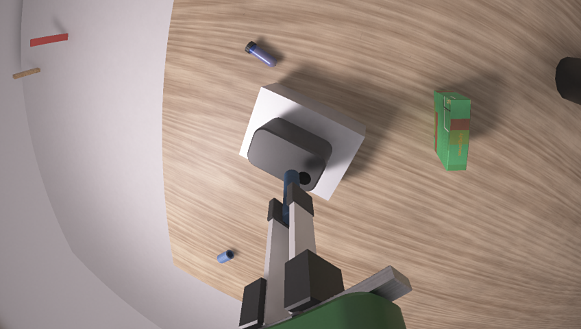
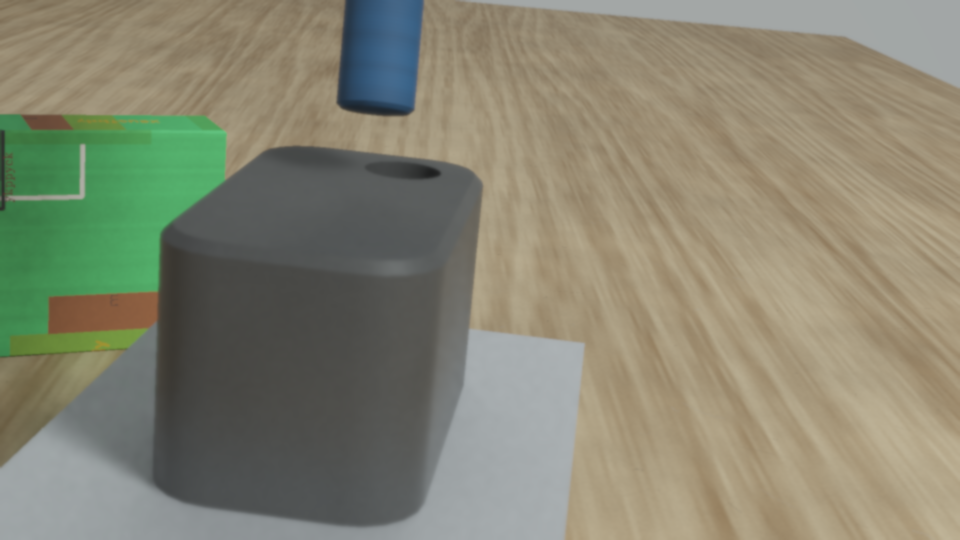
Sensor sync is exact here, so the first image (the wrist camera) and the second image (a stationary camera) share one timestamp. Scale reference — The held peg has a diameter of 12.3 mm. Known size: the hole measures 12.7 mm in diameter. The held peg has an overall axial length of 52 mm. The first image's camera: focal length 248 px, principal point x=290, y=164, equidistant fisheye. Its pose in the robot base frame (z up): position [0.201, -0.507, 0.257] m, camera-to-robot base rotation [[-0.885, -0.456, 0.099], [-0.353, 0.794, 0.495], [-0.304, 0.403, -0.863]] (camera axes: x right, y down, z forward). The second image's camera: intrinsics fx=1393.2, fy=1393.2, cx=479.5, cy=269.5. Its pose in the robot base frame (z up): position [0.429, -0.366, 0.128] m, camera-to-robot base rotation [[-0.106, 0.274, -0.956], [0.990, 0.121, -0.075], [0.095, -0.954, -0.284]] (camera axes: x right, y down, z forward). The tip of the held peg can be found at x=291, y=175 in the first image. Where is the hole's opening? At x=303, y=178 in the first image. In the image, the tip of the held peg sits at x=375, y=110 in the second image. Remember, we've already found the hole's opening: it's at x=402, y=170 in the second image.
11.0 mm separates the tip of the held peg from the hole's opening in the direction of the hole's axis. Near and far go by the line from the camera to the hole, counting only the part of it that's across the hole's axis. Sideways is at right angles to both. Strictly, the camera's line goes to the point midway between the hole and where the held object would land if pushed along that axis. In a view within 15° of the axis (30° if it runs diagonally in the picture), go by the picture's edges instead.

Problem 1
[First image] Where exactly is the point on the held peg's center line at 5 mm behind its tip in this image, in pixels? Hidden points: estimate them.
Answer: x=291, y=178
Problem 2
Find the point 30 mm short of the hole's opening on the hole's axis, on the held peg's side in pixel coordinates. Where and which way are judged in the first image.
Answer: x=293, y=196
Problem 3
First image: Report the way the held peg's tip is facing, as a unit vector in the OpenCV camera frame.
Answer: [0.00, -0.49, 0.87]
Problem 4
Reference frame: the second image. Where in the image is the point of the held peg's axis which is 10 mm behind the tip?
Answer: x=380, y=47
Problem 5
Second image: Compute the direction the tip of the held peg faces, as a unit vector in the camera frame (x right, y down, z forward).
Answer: [-0.08, 1.00, -0.03]
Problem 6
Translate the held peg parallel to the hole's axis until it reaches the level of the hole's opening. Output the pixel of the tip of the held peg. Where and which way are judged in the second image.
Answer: x=370, y=179
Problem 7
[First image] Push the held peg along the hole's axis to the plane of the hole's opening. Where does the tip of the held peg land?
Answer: x=295, y=169
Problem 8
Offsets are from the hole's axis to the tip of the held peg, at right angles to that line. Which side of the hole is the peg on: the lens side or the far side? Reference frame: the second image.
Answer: the lens side
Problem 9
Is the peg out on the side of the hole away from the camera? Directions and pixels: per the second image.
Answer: No
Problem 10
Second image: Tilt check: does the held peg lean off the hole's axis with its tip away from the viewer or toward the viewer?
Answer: Toward
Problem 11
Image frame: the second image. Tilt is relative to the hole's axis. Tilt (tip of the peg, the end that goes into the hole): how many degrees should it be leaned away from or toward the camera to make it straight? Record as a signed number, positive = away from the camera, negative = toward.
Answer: 18°
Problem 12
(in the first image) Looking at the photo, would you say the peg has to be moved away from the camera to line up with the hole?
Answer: Yes
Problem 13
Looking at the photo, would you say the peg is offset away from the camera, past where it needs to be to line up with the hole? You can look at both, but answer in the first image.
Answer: No
